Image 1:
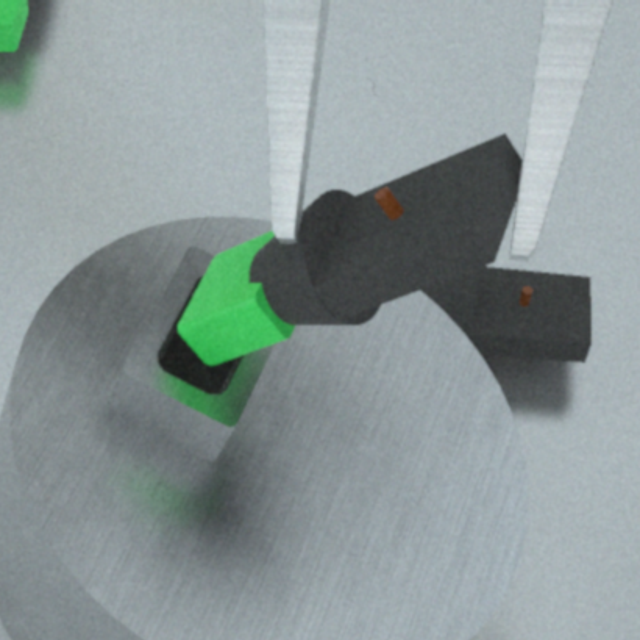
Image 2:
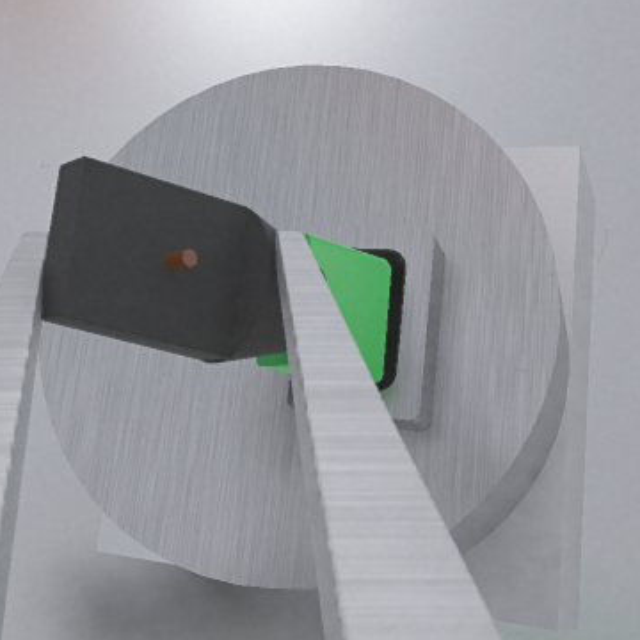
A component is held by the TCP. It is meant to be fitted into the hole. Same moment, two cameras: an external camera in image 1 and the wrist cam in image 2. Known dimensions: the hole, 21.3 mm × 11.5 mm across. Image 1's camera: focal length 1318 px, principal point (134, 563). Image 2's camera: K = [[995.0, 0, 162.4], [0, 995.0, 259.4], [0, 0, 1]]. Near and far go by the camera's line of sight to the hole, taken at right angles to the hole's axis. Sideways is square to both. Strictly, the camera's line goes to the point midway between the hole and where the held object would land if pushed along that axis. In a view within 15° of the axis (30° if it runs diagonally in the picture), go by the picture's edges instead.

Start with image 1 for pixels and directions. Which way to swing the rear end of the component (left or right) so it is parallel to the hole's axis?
left

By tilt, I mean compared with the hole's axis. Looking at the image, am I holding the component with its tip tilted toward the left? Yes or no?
Yes

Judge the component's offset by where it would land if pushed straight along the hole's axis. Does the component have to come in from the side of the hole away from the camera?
Yes

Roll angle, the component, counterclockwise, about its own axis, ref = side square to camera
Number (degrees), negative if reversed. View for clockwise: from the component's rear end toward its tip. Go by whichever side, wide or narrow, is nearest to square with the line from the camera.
+30

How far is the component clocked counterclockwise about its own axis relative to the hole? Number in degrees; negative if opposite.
0

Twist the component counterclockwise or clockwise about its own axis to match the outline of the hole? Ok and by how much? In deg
0°

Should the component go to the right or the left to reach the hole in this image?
The right

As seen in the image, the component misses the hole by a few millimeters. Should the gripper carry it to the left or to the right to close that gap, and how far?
To the right, 1.6 mm

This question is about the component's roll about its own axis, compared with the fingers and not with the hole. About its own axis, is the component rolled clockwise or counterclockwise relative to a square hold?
clockwise
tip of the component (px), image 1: (211, 310)
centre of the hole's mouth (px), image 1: (211, 333)
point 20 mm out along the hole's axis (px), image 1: (250, 257)
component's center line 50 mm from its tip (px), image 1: (482, 203)
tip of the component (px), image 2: (365, 323)
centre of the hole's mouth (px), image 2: (360, 317)
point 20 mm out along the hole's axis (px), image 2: (328, 281)
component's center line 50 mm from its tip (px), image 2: (78, 242)
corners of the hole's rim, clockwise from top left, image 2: (331, 250), (404, 252), (391, 389), (316, 383)
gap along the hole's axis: 0.32 cm
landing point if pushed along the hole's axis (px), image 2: (370, 328)
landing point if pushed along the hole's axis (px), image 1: (206, 322)

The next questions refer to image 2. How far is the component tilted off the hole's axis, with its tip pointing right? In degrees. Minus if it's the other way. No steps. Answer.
+31

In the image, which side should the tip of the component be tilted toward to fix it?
Left
